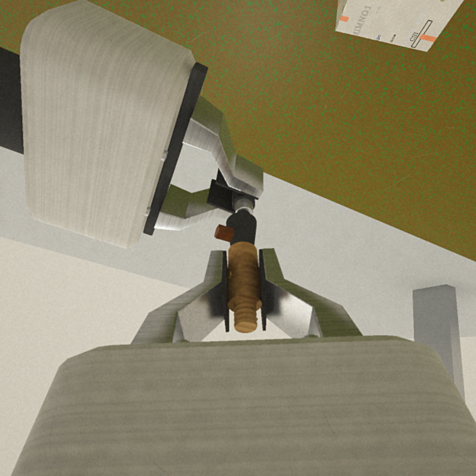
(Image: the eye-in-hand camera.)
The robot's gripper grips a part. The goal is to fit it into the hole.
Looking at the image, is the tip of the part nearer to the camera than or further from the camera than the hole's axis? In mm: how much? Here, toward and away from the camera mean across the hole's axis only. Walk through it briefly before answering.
Tip at (241, 215), hole at (244, 214)
Gap along the axis ≈ 1.4 mm
Pushed straight in, it lands at (241, 213)
Its miss has a component of 1.2 px nearer to the camera
Scale that way ≈ 1.5 px/mm
Offset = 1.2 / 1.5 = 0.8 mm
Answer: 0.8 mm nearer

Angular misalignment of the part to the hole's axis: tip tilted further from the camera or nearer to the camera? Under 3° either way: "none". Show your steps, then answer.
Tip at (241, 215)
50 mm back along its center line: (244, 297)
If it were straight, that would be at (244, 297)
The difference has a component of 0.1 px further from the camera
At about 1.48 px/mm, that's 0.1 / 1.48 = 0.1 mm
Its back end leans asin(0.1 / 50) = 0° that way
Answer: none
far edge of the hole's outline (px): (244, 218)
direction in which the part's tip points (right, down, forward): [-0.02, -0.70, 0.71]
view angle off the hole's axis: 40°
